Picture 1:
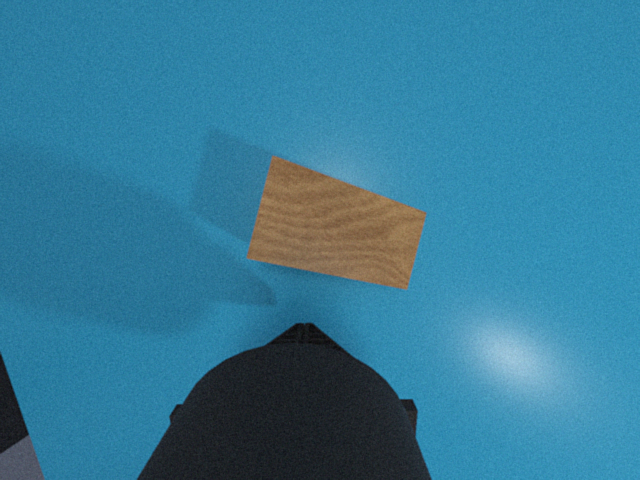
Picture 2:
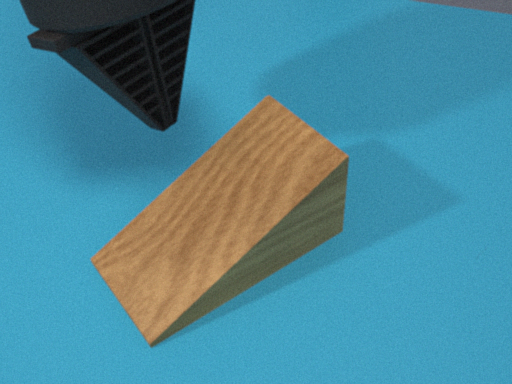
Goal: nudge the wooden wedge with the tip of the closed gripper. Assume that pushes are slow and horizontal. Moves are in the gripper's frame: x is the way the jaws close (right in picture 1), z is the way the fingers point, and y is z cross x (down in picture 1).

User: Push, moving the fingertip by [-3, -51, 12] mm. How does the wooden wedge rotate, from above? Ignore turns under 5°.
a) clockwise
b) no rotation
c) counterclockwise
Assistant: a

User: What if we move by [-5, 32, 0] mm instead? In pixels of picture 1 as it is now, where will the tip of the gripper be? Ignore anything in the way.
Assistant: [298, 375]

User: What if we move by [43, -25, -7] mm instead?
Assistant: [377, 296]
